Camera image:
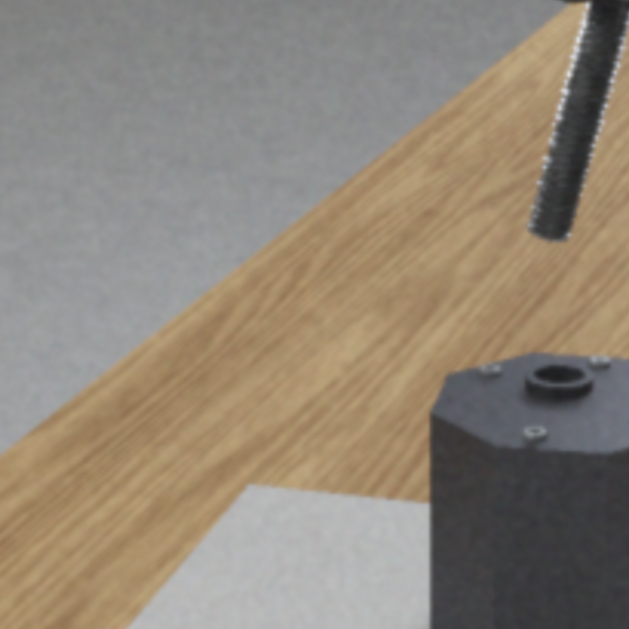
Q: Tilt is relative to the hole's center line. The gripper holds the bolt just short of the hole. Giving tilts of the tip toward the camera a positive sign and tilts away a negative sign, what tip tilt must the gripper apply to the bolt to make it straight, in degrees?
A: +4°

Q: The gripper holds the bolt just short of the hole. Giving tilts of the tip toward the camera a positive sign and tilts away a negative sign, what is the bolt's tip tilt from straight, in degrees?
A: -4°

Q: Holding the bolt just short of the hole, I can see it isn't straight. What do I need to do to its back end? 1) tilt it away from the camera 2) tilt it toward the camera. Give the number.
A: 1

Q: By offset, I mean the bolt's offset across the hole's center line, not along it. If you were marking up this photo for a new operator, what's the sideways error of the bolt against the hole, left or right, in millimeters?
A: Left, 3.3 mm

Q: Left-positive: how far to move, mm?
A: -3.3 mm

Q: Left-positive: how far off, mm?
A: 3.3 mm

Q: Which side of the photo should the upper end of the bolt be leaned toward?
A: The left.
